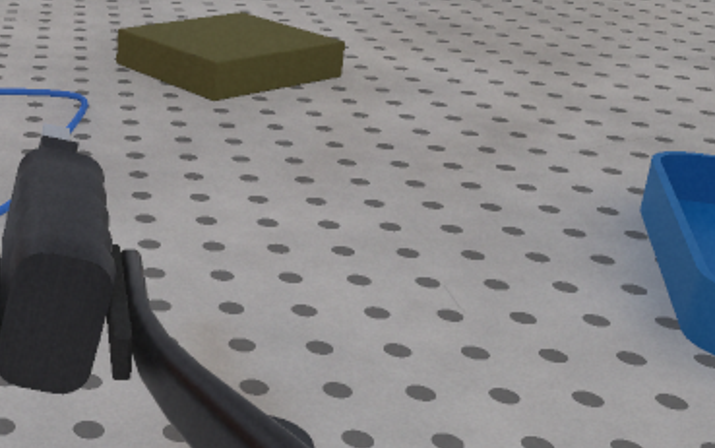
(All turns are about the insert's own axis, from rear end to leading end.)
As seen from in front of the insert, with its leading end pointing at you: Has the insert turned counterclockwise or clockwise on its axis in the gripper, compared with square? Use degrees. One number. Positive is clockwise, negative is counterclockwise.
-12.5

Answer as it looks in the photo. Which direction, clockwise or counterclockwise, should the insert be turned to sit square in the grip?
counterclockwise

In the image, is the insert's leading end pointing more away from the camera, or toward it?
away

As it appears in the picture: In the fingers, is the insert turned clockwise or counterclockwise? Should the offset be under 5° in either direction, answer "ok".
clockwise
